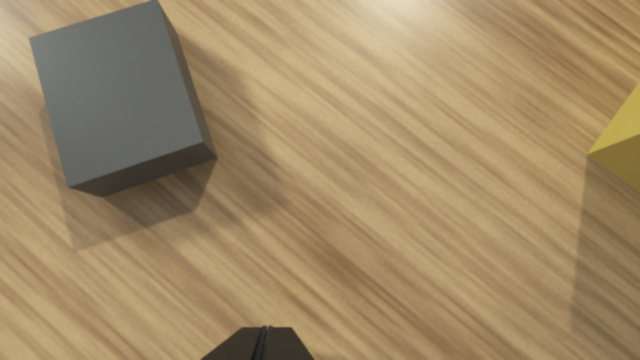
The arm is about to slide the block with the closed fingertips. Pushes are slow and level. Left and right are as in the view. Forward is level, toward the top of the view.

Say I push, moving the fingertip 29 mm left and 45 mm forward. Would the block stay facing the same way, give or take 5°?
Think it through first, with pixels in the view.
The push goes from [267, 339] to [157, 150].
In the view, it goes mostly up.
The center of mass is at [128, 101].
The push's line passes through the center of mass.
Pushing up, through the center of mass, slides it with almost no turn.
Answer: Yes.

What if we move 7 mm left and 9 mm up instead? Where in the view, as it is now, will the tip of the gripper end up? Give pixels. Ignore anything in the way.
[228, 347]
